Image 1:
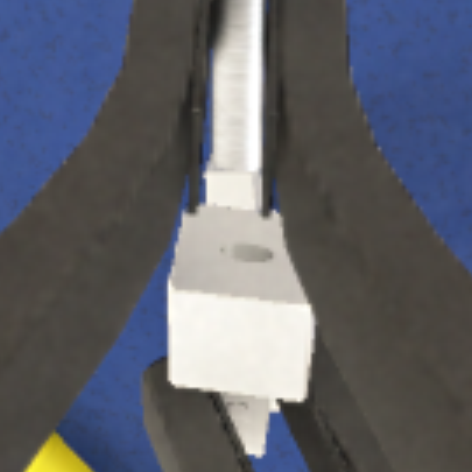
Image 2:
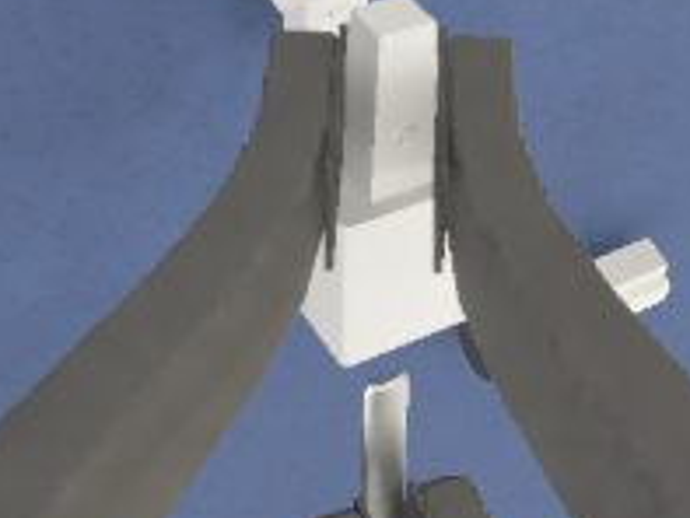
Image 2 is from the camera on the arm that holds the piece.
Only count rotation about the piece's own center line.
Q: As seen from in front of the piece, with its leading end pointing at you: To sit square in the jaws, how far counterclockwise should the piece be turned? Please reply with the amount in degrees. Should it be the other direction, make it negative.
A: 31

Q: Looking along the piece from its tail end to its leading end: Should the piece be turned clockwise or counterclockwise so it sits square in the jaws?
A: Clockwise

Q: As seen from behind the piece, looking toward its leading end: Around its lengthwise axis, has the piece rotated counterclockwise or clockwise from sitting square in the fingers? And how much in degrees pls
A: Counterclockwise, 31°

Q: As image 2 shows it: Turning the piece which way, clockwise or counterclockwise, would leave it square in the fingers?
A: Clockwise
